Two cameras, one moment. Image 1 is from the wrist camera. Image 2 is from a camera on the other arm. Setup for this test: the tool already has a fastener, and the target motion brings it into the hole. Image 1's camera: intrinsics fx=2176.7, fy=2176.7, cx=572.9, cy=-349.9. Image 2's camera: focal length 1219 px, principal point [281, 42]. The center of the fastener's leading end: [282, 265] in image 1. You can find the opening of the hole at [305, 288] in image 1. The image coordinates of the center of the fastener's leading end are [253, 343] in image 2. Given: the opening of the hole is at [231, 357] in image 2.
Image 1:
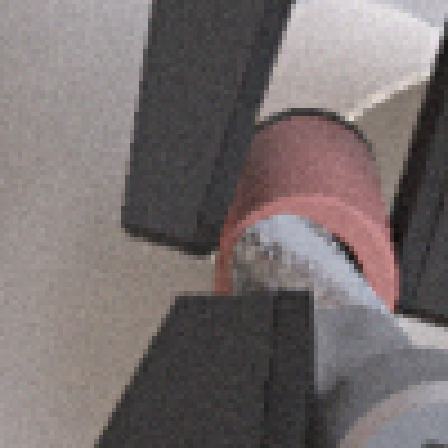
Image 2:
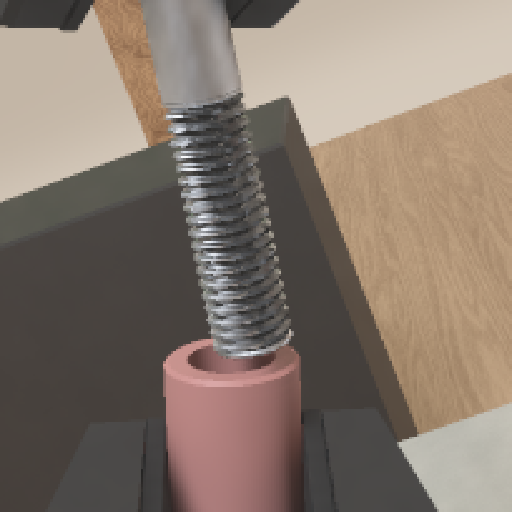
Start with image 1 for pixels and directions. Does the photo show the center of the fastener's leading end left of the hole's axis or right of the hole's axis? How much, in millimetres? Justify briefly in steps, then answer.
Leading end at [282, 265], hole at [305, 288]
Gap along the axis ≈ 1.9 mm
Pushed straight in, it lands at [282, 259]
Its miss has a component of 22.4 px left
Scale that way ≈ 13.84 px/mm
Offset = 22.4 / 13.84 = 1.6 mm
Answer: 1.6 mm left
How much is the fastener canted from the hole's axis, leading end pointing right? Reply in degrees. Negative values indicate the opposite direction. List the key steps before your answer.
Leading end at [282, 265]
30 mm back along its center line: [366, 393]
If it were straight, that would be at [279, 398]
The difference has a component of 87.4 px right
At about 17.2 px/mm, that's 87.4 / 17.2 = 5.1 mm
Its tail end leans asin(5.1 / 30) = 10° that way, so its leading end points left
Answer: -10
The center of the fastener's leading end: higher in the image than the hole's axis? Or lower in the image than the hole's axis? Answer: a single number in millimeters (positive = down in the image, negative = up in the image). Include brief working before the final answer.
Leading end at [282, 265], hole at [305, 288]
Gap along the axis ≈ 1.9 mm
Pushed straight in, it lands at [282, 259]
Its miss has a component of 29.8 px up in the image
Scale that way ≈ 13.8 px/mm
Offset = 29.8 / 13.8 = 2.2 mm
Answer: -2.2
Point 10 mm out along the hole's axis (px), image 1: [305, 327]
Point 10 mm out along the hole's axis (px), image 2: [227, 258]
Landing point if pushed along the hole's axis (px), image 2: [254, 361]
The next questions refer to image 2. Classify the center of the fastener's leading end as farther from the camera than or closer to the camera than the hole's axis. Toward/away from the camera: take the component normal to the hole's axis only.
Closer
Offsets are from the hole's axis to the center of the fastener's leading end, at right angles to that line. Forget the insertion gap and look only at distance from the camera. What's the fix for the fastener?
Move it away from the camera.
